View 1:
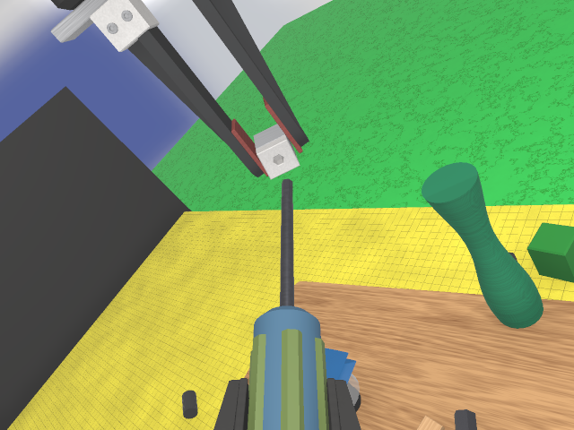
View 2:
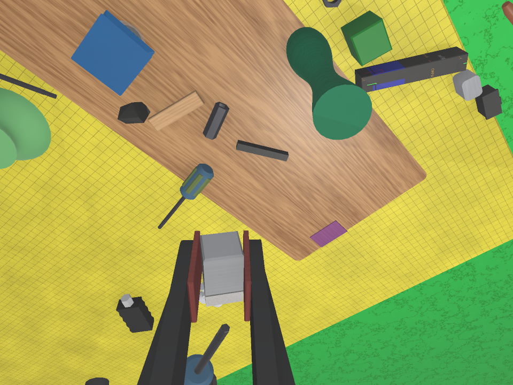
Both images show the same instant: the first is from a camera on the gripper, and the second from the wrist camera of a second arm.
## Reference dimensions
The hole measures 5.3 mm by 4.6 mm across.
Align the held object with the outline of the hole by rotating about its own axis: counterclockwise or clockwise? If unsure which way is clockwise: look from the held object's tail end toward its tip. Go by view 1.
counterclockwise

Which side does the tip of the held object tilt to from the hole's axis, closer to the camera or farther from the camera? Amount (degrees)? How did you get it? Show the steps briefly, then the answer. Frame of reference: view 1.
Tip at (287, 182)
50 mm back along its center line: (287, 282)
If it were straight, that would be at (306, 247)
The difference has a component of 33.3 px farther from the camera
At about 2.47 px/mm, that's 33.3 / 2.47 = 13.5 mm
Its tail end leans asin(13.5 / 50) = 16° that way, so its tip points closer to the camera
Final answer: 16° closer

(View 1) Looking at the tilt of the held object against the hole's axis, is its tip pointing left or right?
right
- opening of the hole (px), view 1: (278, 160)
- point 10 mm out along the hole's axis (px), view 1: (280, 168)
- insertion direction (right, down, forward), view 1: [-0.12, -0.49, 0.87]
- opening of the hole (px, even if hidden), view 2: (222, 290)
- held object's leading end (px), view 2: (225, 327)
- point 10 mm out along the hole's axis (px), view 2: (222, 304)
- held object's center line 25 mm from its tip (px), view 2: (213, 346)
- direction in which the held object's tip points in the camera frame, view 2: [0.32, -0.66, -0.68]
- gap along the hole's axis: 26.9 mm
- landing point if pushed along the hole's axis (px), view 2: (225, 291)
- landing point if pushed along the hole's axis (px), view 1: (280, 158)
